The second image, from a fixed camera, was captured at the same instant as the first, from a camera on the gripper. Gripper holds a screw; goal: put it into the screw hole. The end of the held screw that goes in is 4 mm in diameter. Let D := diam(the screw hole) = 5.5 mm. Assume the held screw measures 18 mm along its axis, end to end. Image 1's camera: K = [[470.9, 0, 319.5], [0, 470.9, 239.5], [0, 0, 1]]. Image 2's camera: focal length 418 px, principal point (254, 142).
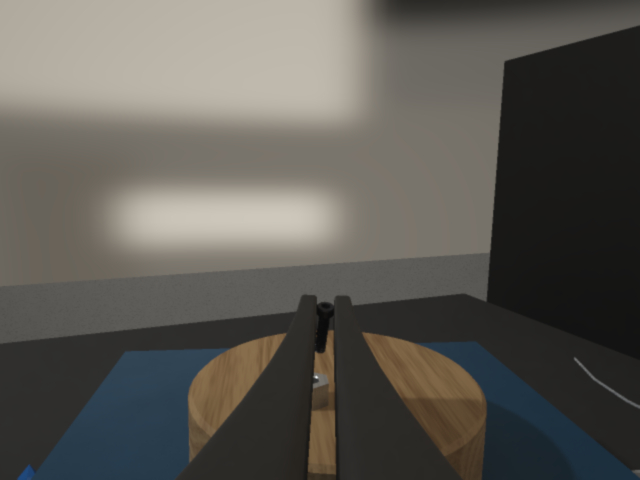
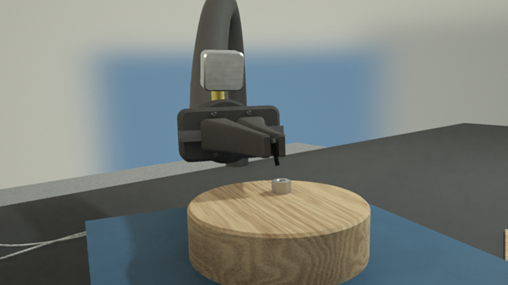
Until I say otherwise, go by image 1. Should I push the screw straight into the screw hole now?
Not yet. Swing the screw's top 5 degrees left and 16 degrees away from the camera, pivoting on its leading end. Shift the screw 3 mm left and 1 mm towards the camera. Then push it straight in.
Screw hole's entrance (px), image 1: (311, 379)
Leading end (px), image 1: (319, 350)
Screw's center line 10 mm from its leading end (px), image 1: (323, 326)
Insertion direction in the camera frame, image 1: [-0.02, 0.99, 0.16]
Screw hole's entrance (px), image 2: (281, 180)
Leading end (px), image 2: (277, 165)
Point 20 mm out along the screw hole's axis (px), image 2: (281, 151)
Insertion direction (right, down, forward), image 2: [0.02, 0.99, 0.16]
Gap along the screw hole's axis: 11 mm
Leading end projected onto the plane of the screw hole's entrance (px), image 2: (277, 181)
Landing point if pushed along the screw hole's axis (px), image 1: (319, 378)
